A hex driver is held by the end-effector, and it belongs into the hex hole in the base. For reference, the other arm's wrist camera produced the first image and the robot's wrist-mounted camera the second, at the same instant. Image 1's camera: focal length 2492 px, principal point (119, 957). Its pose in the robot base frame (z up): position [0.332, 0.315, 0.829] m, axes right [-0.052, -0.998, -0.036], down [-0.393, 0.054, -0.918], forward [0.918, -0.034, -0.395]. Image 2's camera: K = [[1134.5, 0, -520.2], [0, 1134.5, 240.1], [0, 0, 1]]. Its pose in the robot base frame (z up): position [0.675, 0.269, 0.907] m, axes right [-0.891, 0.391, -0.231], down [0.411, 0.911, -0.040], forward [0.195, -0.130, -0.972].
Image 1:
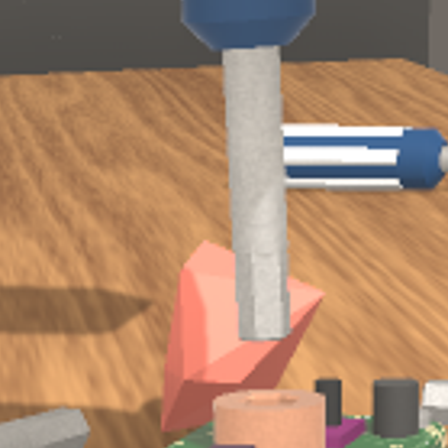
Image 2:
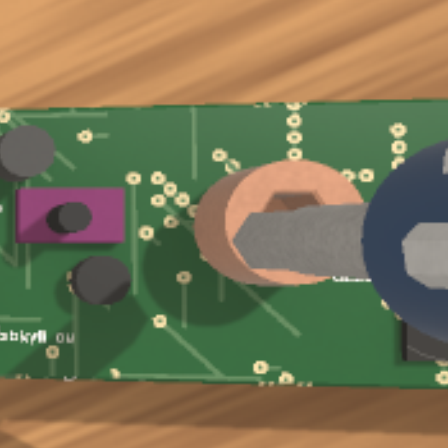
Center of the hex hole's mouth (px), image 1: (269, 399)
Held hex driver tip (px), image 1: (264, 338)
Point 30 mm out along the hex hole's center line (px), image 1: (266, 127)
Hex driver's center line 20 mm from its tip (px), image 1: (256, 159)
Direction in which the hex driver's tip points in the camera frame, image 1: [0.07, 0.92, 0.38]
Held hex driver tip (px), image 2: (265, 240)
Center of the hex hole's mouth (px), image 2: (295, 222)
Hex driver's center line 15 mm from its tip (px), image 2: (341, 240)
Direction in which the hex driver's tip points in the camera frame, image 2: [0.24, 0.00, 0.97]
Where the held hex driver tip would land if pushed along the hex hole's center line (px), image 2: (240, 243)
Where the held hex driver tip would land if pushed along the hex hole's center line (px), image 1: (265, 390)

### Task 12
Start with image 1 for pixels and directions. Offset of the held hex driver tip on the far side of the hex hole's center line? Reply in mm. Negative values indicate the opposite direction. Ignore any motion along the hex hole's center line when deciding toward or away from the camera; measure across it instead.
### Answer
5.5

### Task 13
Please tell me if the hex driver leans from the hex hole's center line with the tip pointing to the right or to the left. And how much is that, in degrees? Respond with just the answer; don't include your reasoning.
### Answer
2 degrees right

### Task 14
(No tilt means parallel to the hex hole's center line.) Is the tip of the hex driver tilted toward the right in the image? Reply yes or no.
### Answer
yes
